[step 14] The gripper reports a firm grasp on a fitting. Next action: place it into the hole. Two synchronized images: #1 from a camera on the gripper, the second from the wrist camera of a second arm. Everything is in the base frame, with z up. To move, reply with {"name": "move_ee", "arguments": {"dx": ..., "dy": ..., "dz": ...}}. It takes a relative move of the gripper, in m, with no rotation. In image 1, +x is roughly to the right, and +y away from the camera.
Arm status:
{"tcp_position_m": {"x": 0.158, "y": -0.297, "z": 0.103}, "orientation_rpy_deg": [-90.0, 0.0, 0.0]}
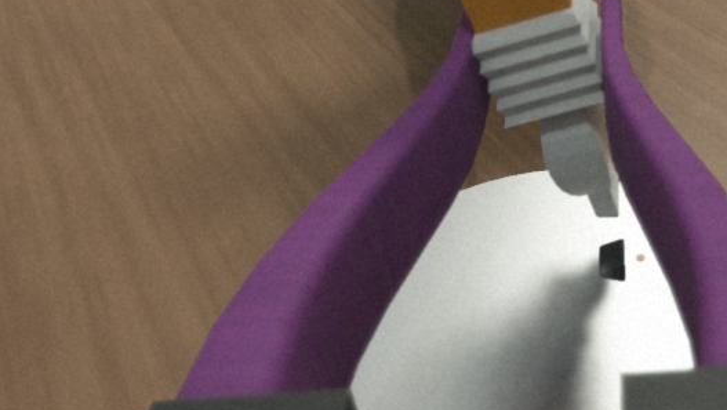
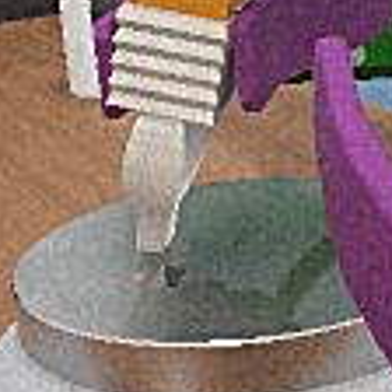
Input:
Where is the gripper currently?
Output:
{"x": 0.158, "y": -0.297, "z": 0.103}
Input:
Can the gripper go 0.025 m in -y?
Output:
{"name": "move_ee", "arguments": {"dx": 0.000, "dy": -0.025, "dz": 0.000}}
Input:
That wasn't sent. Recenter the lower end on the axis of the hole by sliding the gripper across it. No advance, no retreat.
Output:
{"name": "move_ee", "arguments": {"dx": 0.000, "dy": -0.006, "dz": 0.000}}
